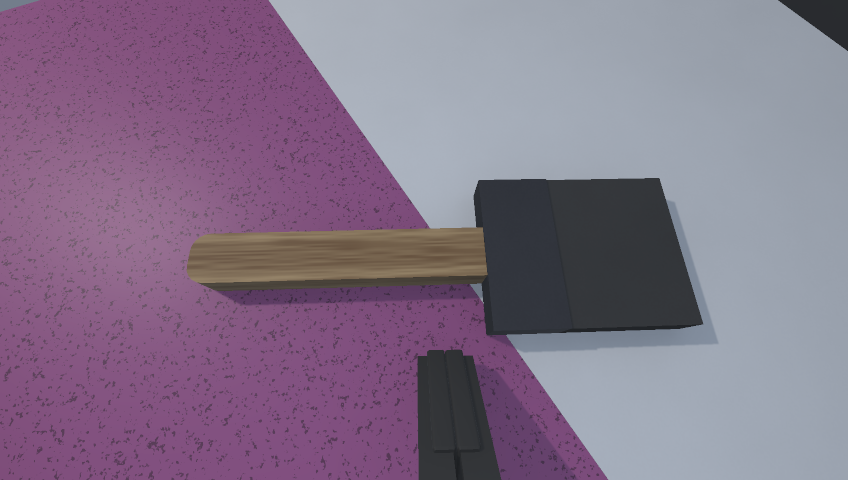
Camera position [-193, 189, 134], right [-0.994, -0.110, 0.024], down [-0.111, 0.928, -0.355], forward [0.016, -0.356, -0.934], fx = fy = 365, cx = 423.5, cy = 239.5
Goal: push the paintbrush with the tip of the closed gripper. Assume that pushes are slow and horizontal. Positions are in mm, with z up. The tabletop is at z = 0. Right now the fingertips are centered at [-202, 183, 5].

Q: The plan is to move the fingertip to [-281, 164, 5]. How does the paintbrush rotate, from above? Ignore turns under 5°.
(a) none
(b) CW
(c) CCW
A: a

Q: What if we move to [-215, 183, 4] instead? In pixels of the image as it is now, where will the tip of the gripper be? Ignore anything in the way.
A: [481, 369]

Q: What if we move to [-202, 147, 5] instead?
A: [453, 261]
